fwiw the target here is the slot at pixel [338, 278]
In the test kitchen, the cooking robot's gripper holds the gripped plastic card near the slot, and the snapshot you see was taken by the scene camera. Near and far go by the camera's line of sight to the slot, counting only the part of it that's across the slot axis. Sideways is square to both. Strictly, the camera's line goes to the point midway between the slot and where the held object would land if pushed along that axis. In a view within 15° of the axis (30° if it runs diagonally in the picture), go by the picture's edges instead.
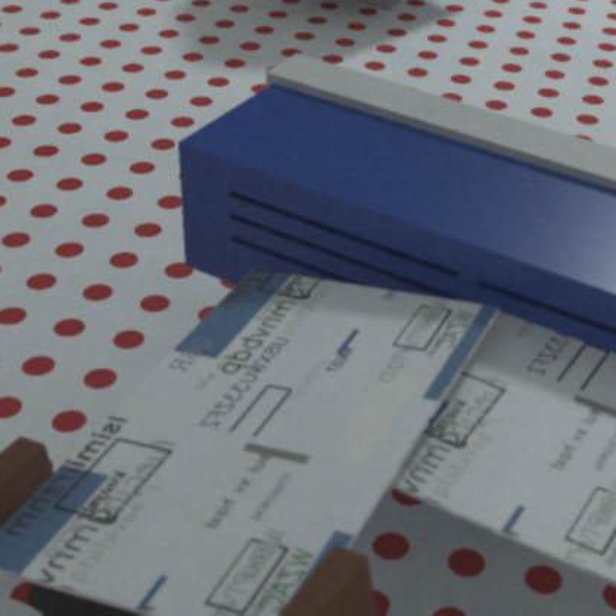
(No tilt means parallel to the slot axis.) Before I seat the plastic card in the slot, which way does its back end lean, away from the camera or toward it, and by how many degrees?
Toward the camera, by 3 degrees.
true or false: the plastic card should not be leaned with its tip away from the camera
true
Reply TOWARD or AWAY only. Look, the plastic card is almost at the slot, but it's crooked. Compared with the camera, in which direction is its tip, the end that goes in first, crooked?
AWAY
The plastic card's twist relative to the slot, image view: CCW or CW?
CCW
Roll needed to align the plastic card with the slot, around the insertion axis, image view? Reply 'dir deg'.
cw 9
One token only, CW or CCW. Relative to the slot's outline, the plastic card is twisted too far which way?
CCW
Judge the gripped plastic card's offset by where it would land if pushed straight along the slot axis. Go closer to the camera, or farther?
Farther.
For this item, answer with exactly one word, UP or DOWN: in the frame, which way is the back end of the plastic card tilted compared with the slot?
DOWN
